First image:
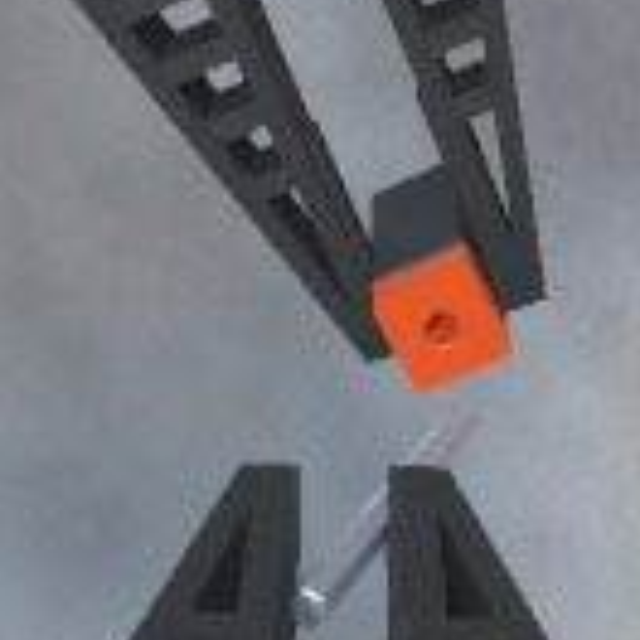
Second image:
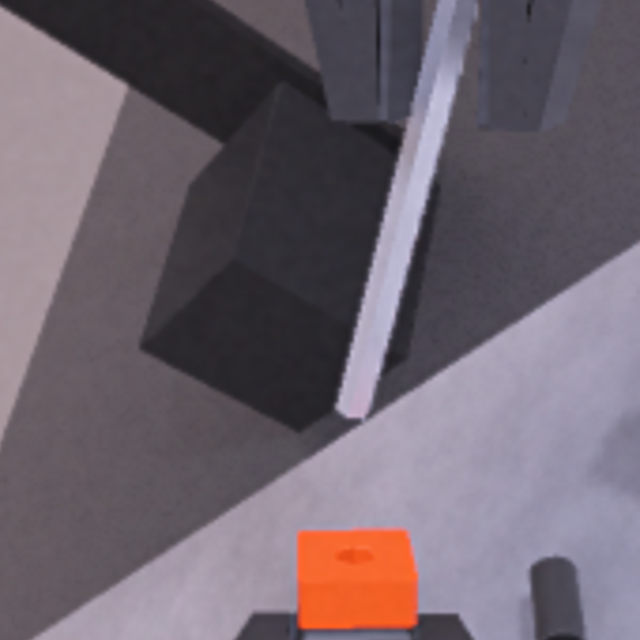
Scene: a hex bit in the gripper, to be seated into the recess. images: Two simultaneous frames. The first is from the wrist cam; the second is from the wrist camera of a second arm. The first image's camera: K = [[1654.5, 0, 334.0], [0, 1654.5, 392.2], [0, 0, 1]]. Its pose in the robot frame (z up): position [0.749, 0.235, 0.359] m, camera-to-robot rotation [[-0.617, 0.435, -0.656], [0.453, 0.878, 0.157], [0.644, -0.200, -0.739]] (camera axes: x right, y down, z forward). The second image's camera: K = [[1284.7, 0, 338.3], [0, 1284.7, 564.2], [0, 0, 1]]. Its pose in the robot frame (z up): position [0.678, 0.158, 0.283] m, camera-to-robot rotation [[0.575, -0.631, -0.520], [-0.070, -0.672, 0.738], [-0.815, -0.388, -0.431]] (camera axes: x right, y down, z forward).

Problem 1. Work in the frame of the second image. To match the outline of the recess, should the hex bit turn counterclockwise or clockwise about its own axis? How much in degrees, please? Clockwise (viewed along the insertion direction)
Unclear from this view: somewhere between 8° counterclockwise and 48° counterclockwise. I'd look again from closer, or from another side.
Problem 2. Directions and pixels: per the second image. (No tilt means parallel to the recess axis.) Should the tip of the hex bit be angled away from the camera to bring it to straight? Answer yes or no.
no
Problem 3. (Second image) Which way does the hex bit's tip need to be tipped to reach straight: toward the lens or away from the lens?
Toward the lens, by 18°.
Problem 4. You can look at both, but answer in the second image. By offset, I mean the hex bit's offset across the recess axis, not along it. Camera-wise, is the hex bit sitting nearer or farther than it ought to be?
farther
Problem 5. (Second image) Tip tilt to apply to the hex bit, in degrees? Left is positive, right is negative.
-12°
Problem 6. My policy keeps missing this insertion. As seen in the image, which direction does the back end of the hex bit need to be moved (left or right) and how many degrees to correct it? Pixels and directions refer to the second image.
Left, 12 degrees
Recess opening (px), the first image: [442, 329]
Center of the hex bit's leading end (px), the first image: [463, 418]
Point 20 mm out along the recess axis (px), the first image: [449, 411]
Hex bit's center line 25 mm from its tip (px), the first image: [401, 493]
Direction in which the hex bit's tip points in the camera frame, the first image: [0.32, -0.29, 0.90]
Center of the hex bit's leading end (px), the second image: [352, 410]
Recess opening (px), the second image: [355, 554]
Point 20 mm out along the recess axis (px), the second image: [356, 384]
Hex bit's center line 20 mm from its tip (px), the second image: [393, 251]
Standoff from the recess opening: 15.8 mm
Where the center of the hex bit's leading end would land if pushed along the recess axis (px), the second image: [351, 540]
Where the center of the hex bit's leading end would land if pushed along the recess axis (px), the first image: [456, 354]
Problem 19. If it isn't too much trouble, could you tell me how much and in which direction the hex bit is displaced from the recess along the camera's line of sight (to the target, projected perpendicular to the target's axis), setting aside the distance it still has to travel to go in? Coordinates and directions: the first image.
3.5 mm away from the camera
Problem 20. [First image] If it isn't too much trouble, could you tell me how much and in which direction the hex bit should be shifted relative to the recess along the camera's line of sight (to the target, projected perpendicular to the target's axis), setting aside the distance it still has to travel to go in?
3.5 mm toward the camera
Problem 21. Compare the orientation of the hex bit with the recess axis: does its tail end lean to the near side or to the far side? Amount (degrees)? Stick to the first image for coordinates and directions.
Near side, 14°
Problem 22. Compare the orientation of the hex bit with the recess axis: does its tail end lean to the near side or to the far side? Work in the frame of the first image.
Near side
